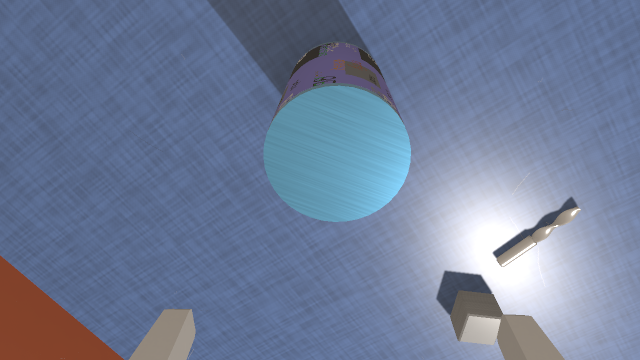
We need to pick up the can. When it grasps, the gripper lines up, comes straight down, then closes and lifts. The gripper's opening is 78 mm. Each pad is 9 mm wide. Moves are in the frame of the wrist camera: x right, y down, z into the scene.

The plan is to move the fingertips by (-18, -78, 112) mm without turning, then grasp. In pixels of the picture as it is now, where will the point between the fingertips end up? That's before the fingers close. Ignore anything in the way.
(297, 100)

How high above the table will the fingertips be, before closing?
83 mm

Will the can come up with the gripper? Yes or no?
No

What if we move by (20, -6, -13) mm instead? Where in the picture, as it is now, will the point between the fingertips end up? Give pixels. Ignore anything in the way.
(434, 314)

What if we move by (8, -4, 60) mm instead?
(355, 261)

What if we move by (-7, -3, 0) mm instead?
(316, 311)

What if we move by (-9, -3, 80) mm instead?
(313, 256)

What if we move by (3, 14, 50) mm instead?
(345, 315)

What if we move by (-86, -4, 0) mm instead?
(9, 306)
